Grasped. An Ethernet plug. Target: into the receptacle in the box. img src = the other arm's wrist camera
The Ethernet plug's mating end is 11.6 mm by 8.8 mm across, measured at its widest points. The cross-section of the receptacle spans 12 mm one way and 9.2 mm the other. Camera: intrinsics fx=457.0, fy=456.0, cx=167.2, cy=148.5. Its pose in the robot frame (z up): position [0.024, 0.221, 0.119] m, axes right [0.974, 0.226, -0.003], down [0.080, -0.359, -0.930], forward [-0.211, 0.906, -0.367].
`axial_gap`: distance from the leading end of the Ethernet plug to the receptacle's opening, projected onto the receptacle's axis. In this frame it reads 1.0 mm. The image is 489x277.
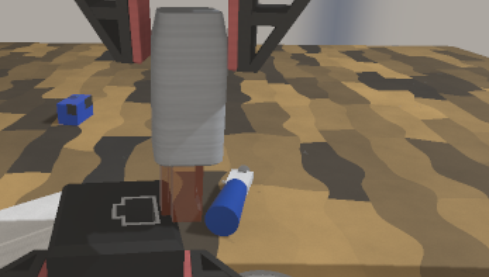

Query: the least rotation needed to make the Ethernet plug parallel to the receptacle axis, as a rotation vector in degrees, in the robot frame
[0, 0, 0]
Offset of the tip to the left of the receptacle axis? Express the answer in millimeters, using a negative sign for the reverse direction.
-10.6
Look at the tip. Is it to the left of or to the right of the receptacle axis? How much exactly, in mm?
10.6 mm right
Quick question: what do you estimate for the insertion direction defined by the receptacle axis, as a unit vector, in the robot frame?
[-0.01, 0.00, -1.00]
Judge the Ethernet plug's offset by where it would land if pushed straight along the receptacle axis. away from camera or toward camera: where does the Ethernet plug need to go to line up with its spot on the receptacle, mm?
away from camera, 1.9 mm
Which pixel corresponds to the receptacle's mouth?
(139, 209)
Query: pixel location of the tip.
(184, 209)
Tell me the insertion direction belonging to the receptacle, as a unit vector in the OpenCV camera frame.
[0.00, 0.93, 0.37]
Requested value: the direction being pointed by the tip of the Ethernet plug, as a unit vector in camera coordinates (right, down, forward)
[0.00, 0.93, 0.37]
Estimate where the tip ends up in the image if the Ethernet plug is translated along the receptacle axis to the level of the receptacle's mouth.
(183, 213)
